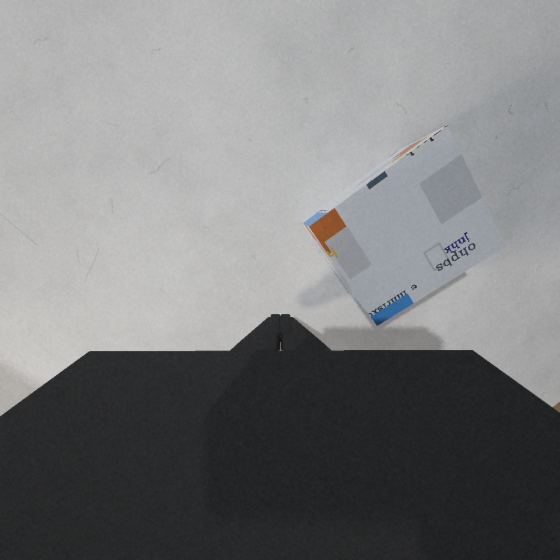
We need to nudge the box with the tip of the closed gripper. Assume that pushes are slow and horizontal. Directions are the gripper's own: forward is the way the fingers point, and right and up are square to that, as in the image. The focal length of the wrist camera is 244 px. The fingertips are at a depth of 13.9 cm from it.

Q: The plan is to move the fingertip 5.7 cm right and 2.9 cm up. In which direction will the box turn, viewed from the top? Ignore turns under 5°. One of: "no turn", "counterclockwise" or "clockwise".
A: counterclockwise

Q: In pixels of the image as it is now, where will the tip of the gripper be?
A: (385, 271)
